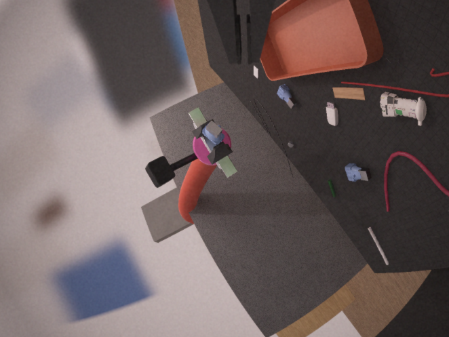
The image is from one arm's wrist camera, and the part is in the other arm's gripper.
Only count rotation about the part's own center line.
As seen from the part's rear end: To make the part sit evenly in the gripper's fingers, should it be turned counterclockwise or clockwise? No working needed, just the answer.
counterclockwise

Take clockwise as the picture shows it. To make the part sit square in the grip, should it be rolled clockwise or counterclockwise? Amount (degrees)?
clockwise, 19°

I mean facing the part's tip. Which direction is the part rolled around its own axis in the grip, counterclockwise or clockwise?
counterclockwise

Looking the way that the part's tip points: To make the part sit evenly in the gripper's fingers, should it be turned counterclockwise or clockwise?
counterclockwise
